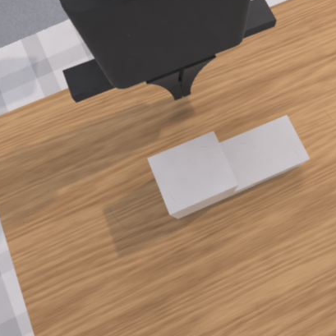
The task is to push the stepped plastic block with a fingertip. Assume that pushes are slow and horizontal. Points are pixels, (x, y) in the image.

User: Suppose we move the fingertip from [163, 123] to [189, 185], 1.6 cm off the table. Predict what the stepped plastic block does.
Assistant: It slides, and turns counterclockwise by about 20° (seen from above).
